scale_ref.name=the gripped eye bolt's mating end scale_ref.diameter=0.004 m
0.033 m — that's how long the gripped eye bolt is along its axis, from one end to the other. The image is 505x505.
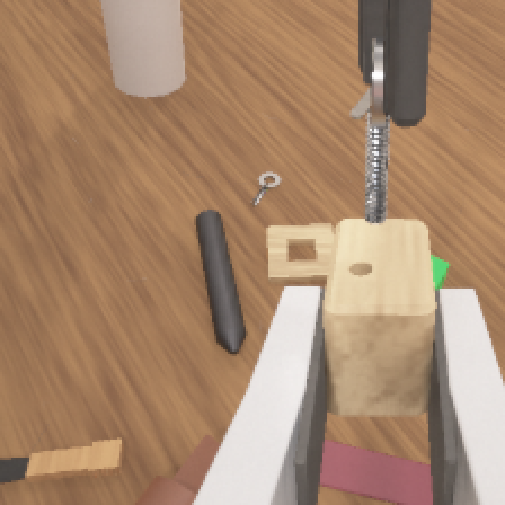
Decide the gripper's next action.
Shift the gripped eye bolt 2.5 mm left and 1.5 mm farther from the camera. Then guide it straight in.
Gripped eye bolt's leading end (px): (375, 219)
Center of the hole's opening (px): (360, 268)
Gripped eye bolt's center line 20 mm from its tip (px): (378, 114)
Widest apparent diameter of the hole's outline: 23 px
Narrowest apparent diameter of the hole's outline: 13 px
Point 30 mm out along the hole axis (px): (361, 120)
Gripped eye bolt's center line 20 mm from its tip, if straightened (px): (377, 115)
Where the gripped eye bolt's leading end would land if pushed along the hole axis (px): (374, 273)
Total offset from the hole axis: 3.0 mm
